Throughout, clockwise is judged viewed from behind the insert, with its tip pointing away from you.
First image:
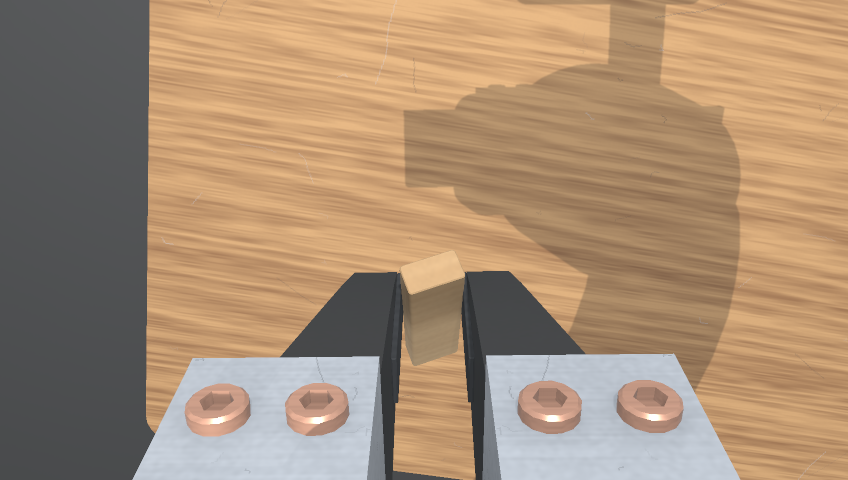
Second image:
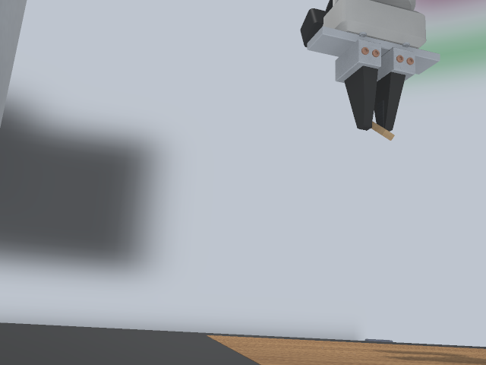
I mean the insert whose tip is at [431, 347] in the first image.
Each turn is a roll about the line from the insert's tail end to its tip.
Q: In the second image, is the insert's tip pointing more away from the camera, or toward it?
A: Toward
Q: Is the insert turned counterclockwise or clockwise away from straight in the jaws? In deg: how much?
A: Counterclockwise, 19°
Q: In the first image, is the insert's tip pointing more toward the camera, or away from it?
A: Away
